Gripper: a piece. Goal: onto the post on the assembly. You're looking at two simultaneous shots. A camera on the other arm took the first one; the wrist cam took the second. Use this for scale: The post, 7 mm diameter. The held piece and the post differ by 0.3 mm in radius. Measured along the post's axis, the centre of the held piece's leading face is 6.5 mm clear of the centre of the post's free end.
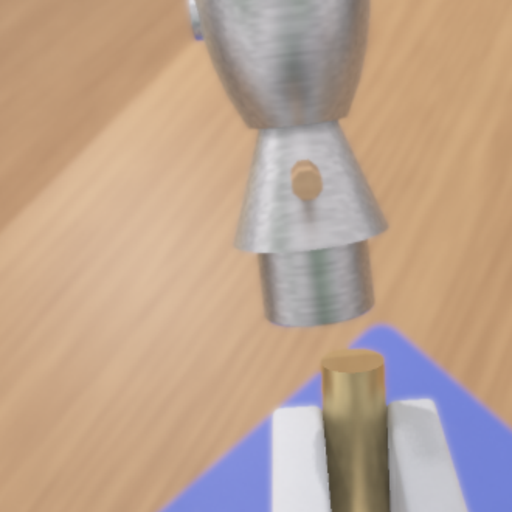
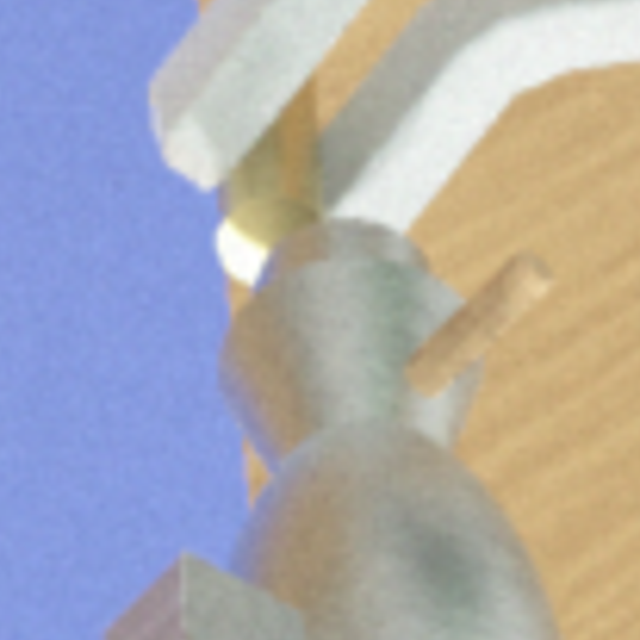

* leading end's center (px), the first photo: (320, 310)
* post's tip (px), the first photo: (352, 359)
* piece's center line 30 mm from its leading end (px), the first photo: (286, 25)
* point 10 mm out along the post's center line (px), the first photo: (349, 269)
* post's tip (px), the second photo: (273, 241)
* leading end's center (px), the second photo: (343, 291)
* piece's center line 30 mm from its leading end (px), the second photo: (380, 614)
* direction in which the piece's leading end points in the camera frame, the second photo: [-0.12, -0.56, 0.82]
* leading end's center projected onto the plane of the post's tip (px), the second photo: (339, 241)
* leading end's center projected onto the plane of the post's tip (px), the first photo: (322, 371)

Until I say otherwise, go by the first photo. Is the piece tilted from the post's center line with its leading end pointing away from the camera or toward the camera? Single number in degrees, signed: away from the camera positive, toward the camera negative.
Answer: -3

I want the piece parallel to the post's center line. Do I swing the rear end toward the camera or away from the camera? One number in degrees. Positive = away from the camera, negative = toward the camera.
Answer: -3

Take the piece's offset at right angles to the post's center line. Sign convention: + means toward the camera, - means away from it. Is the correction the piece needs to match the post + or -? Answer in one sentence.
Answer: The correction is -.

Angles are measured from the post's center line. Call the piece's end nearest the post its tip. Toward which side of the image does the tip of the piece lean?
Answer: Right

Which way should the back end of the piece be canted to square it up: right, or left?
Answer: It should be canted right.

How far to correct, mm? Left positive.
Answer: -3 mm

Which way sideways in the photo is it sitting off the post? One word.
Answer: left

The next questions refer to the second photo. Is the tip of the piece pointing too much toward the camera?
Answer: Yes

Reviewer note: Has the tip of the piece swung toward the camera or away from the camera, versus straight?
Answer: The tip has swung 5° toward the camera.
